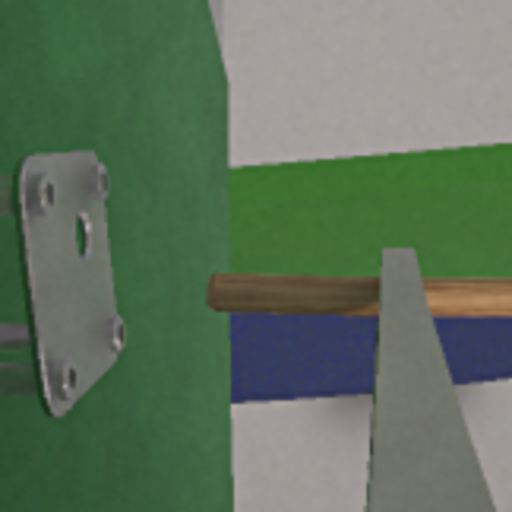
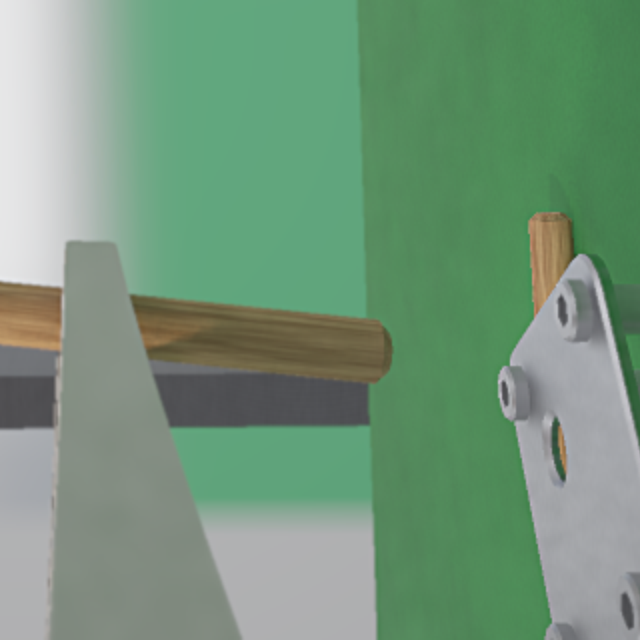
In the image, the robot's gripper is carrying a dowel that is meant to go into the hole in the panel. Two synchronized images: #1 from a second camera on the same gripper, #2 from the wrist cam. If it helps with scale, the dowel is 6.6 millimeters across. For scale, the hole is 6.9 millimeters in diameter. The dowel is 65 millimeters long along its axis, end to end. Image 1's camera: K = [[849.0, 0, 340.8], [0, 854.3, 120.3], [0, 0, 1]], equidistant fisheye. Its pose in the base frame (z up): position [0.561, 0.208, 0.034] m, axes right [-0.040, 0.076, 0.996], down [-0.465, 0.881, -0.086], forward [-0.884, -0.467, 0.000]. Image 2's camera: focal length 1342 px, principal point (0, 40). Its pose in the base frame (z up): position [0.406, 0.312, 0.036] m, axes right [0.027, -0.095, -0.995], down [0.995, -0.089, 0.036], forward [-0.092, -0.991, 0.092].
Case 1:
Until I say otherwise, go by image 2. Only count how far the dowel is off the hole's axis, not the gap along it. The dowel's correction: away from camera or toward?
Away from the camera.
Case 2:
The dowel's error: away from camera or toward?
Toward the camera.
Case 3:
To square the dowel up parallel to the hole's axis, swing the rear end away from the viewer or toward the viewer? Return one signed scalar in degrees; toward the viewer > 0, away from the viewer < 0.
-5
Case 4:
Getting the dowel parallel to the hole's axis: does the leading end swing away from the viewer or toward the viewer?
Toward
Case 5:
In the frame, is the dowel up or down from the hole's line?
It's up from the line in the frame.
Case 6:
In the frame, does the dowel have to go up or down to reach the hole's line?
It has to go down in the frame.
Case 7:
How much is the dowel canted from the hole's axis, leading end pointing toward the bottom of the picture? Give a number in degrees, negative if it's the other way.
6
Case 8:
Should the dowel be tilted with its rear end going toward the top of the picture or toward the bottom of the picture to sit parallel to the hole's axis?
Down
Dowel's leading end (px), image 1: (208, 292)
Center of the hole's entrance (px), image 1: (84, 236)
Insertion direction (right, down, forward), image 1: [-1.00, 0.09, 0.00]
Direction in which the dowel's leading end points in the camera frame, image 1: [-1.00, -0.04, -0.08]
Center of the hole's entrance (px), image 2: (554, 449)
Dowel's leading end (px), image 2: (386, 352)
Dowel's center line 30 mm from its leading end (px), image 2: (99, 322)
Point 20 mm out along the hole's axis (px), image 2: (363, 450)
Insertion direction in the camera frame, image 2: [1.00, -0.04, -0.09]
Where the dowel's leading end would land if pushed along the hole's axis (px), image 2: (568, 350)
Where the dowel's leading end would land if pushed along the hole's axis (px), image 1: (103, 298)
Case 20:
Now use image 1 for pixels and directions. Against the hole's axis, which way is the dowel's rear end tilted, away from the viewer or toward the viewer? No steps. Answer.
Away
